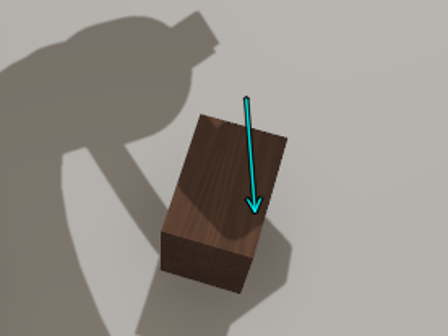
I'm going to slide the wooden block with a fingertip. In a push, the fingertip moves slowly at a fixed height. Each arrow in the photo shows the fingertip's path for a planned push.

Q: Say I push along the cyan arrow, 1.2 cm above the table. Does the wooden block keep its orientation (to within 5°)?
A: No
